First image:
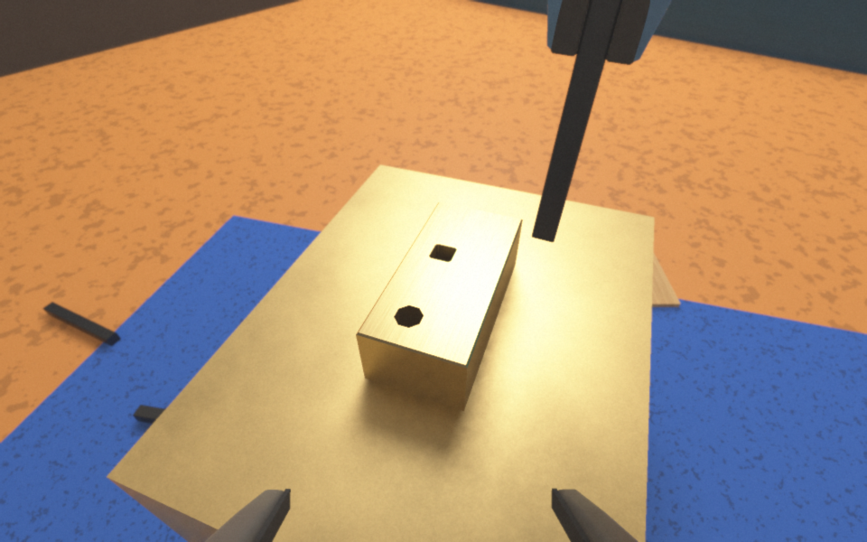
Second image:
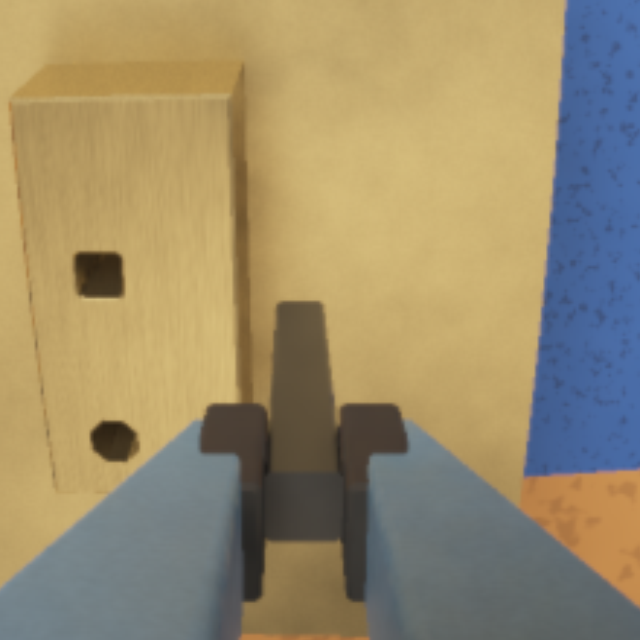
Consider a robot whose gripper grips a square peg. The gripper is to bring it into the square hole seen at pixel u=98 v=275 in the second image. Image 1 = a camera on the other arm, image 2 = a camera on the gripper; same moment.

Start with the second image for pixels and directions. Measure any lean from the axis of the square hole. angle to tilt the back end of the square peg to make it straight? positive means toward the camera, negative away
-11°
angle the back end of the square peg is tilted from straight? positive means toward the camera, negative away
+11°
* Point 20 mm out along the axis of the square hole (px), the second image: (72, 330)
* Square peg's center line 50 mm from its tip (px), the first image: (589, 63)
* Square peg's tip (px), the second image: (300, 325)
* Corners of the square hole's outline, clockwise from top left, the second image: (72, 252), (121, 252), (124, 298), (77, 298)
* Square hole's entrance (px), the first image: (443, 252)
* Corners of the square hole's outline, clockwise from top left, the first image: (436, 243), (457, 248), (450, 262), (428, 257)
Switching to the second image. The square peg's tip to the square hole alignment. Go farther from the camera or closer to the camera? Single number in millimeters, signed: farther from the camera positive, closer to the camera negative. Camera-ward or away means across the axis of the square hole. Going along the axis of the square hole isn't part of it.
9.9
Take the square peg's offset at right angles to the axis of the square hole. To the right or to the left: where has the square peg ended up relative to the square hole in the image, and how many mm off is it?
To the right, 32.3 mm
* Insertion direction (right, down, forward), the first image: [0.01, 0.72, 0.69]
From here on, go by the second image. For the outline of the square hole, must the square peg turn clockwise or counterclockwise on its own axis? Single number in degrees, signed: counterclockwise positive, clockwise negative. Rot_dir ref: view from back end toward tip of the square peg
0
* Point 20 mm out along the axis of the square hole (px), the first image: (443, 207)
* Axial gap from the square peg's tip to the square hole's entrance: 17.5 mm
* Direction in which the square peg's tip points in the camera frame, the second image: [0.00, -0.27, 0.96]
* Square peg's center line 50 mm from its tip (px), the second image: (302, 449)
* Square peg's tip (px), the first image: (543, 235)
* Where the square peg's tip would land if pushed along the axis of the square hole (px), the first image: (535, 275)
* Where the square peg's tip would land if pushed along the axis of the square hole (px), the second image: (303, 277)
